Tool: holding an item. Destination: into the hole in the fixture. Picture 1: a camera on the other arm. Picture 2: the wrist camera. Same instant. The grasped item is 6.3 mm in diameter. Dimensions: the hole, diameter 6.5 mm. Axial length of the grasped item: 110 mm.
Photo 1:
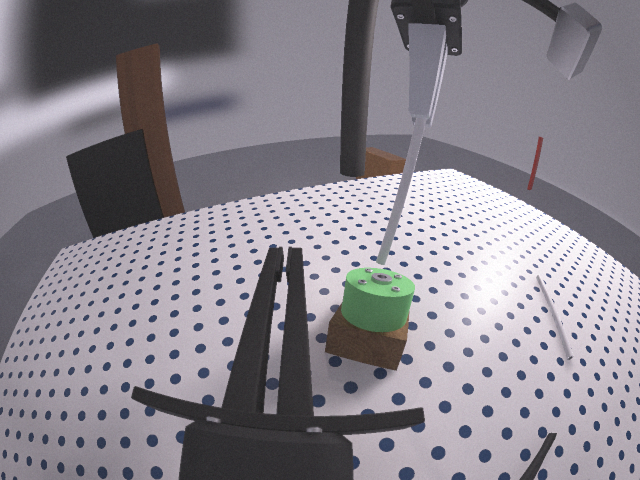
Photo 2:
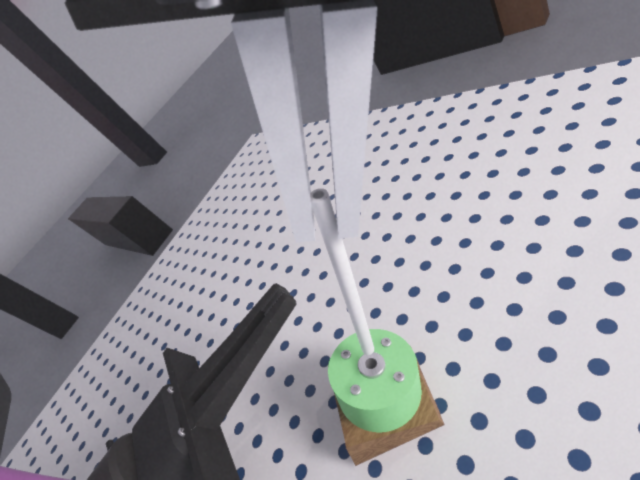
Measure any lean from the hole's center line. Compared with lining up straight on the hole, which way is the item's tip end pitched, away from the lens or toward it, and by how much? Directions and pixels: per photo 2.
Away from the lens, 8.3°
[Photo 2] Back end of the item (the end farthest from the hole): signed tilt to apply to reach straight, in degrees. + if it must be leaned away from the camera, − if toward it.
8.3°
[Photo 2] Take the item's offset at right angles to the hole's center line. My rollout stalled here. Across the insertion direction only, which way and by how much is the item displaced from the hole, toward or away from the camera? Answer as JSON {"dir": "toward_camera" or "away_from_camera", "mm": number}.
{"dir": "away_from_camera", "mm": 2.8}
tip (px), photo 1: [380, 262]
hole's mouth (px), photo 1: [382, 276]
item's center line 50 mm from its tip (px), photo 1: [403, 188]
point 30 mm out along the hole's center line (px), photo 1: [389, 232]
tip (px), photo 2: [367, 349]
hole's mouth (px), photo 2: [371, 363]
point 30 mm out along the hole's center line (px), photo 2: [360, 329]
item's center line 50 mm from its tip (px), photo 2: [351, 297]
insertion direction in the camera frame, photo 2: [0.24, 0.73, 0.63]
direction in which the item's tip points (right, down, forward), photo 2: [0.23, 0.63, 0.74]
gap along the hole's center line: 8.9 mm
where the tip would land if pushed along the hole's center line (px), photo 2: [370, 358]
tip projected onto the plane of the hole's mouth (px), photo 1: [378, 275]
